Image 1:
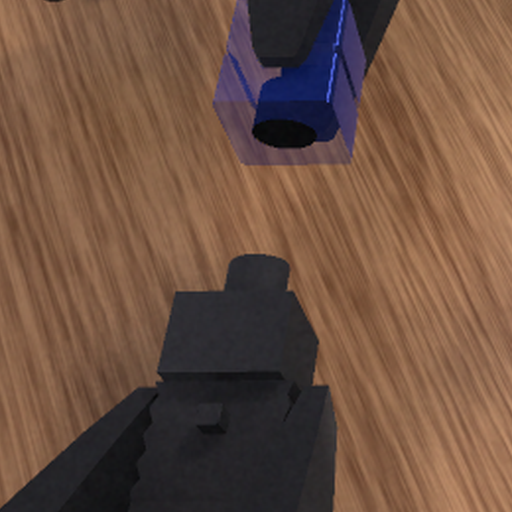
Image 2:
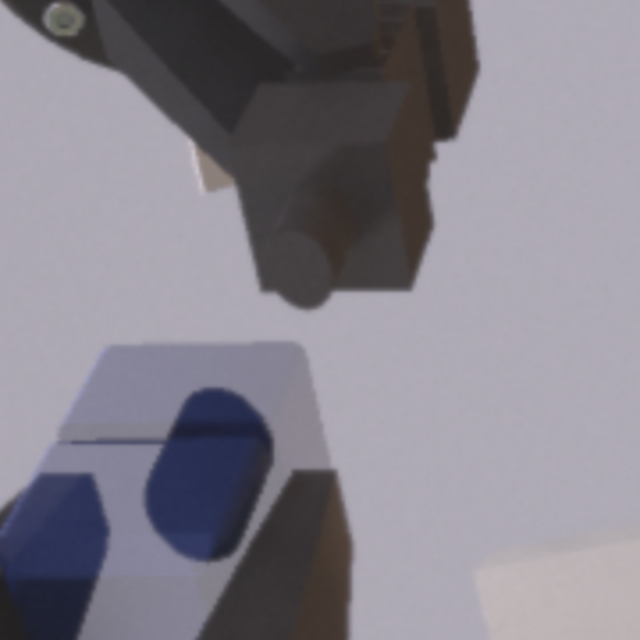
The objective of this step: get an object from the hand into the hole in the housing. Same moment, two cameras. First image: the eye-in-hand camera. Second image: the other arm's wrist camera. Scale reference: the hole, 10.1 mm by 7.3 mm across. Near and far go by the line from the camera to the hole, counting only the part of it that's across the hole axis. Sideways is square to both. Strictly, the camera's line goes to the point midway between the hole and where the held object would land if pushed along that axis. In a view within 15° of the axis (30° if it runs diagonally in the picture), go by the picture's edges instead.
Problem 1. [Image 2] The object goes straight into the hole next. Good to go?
Yes. It's lined up and straight, so push it straight in.
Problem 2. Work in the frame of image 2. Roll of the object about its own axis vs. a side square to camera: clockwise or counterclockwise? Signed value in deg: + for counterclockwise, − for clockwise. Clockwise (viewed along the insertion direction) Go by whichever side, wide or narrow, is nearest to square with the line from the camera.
-29
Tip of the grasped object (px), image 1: [260, 264]
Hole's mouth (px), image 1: [284, 134]
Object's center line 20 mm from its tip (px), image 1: [237, 388]
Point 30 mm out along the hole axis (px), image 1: [253, 297]
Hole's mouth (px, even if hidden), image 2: [226, 438]
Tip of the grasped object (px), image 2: [299, 271]
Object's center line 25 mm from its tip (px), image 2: [357, 136]
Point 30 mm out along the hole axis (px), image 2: [313, 238]
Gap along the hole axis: 24.3 mm
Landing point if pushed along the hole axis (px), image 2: [226, 438]
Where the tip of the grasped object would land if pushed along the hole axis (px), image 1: [284, 134]
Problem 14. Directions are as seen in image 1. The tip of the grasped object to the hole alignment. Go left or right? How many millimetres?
0.0 mm
